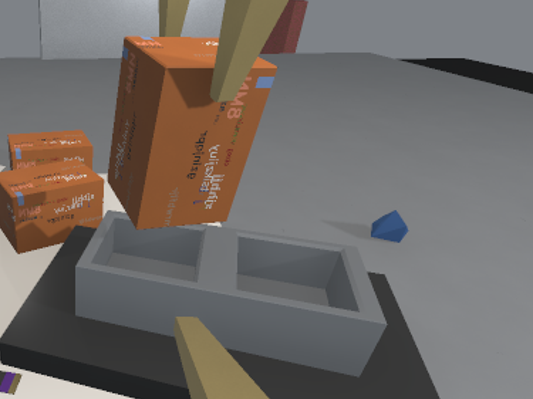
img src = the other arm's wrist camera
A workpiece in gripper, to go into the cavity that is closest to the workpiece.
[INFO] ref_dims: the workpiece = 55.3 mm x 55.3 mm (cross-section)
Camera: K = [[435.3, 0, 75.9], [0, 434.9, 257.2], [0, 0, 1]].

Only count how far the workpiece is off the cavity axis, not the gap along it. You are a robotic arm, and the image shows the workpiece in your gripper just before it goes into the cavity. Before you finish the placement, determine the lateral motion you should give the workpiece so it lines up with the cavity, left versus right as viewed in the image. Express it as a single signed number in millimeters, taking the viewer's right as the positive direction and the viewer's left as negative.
-5.1 mm
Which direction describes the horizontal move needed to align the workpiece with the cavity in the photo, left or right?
Left
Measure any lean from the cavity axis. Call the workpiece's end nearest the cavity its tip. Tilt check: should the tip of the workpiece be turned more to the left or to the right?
right
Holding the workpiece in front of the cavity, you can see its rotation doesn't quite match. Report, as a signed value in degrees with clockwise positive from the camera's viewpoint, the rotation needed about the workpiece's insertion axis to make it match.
+32 degrees
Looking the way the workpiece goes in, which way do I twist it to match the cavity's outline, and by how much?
Clockwise, 32°
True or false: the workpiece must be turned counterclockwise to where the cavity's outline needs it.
False
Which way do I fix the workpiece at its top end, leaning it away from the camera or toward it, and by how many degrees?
Away from the camera, 4°
